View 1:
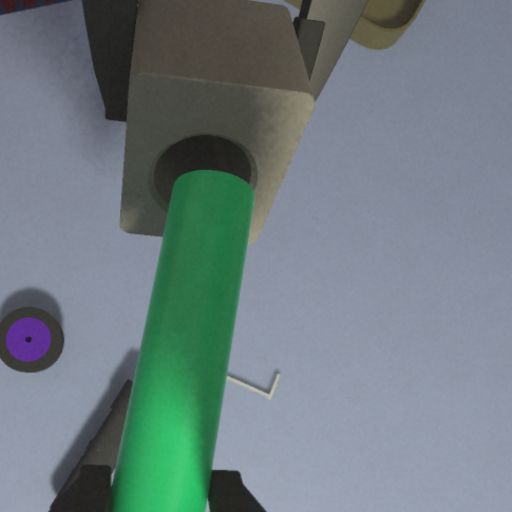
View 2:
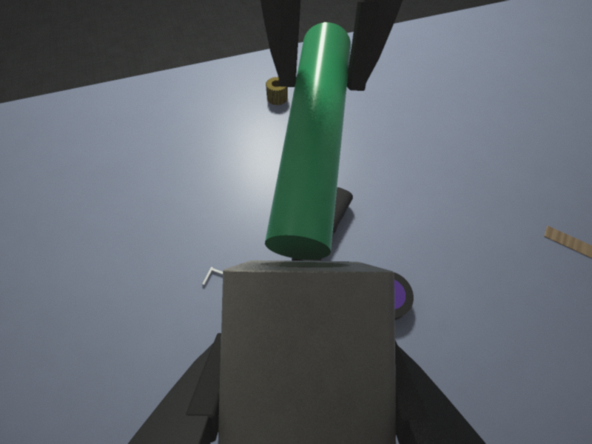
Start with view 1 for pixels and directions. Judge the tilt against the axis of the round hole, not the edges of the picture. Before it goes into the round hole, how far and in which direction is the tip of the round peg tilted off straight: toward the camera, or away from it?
19° toward the camera

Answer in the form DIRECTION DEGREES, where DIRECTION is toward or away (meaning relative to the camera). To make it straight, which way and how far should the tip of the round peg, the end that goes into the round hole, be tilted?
away 19

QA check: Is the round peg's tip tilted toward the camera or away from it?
The tip is tilted 19° toward the camera.

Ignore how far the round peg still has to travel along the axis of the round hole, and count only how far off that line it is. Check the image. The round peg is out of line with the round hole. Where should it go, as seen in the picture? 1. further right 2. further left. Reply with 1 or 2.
2

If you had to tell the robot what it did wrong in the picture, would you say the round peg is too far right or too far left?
I'd say it's too far right.

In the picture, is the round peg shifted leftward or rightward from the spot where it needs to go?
It's shifted rightward.

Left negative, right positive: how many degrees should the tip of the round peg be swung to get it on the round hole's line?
-12°

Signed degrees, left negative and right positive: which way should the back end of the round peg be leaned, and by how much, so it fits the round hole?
+12°

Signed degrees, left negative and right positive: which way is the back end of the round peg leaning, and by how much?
-12°
